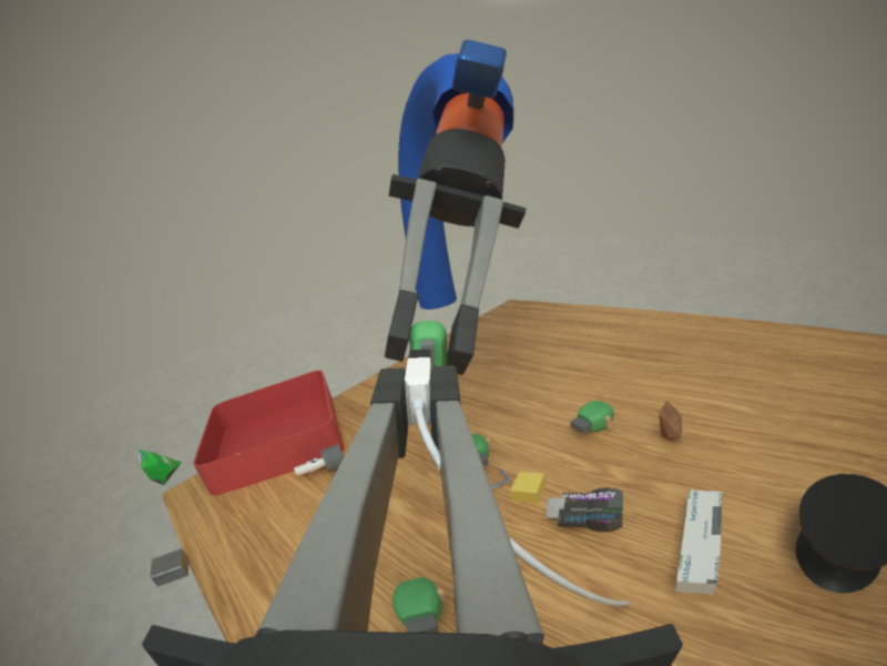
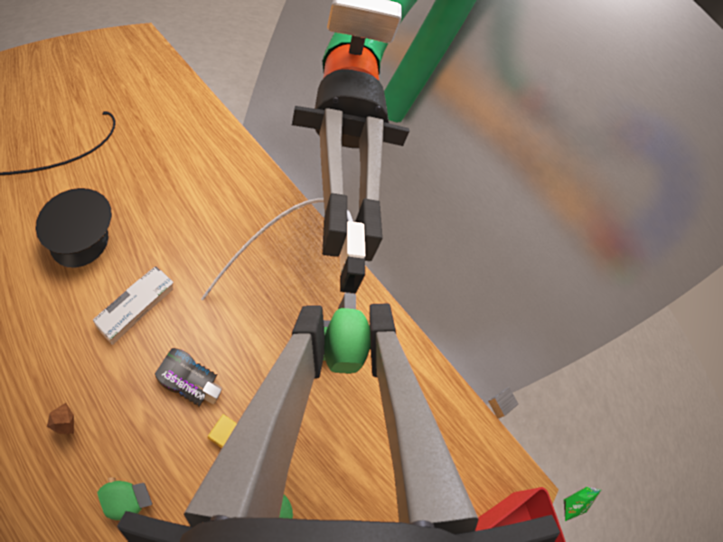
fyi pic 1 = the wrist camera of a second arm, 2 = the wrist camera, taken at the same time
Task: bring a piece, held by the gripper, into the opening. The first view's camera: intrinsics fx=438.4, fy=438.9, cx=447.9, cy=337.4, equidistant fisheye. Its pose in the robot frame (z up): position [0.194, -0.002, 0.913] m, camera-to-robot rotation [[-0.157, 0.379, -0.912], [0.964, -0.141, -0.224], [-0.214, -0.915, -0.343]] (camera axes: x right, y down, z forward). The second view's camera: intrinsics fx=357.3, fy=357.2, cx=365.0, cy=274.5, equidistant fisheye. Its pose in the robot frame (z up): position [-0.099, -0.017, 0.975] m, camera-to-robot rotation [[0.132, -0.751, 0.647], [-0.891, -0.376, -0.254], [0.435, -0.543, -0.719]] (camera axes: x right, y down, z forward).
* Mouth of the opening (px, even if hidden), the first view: [421, 370]
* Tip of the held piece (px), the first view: [427, 361]
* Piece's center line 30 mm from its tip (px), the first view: [428, 343]
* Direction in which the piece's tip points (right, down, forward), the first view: [0.03, 0.27, -0.96]
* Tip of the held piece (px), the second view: [346, 300]
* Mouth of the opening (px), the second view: [352, 283]
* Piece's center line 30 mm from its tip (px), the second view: [346, 356]
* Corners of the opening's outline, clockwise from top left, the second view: [349, 274], [362, 275], [354, 292], [342, 291]
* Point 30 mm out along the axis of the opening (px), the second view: [352, 336]
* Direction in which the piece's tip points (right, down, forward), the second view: [-0.02, -0.85, 0.52]
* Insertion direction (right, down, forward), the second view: [-0.03, -0.84, 0.55]
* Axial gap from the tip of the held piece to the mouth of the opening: 10.6 mm
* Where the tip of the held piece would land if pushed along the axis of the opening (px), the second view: [346, 282]
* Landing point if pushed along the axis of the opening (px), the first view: [427, 369]

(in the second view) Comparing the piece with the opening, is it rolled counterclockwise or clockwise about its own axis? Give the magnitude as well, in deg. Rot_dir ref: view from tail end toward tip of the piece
0°

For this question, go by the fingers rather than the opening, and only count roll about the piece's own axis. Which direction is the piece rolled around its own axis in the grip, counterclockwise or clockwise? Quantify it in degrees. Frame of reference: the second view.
Clockwise, 16°

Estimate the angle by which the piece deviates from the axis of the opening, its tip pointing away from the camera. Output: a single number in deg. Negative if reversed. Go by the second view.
-2

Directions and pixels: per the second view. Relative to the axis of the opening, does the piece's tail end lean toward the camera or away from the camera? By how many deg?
Away, 2°

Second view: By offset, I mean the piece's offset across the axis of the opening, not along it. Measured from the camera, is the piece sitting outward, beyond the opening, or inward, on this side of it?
Inward

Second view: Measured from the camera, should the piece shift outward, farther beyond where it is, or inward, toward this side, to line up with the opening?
Outward

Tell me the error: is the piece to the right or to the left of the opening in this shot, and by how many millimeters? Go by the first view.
To the right, 3.0 millimeters

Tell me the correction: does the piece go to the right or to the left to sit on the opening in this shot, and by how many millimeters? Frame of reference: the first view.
To the left, 3.0 millimeters
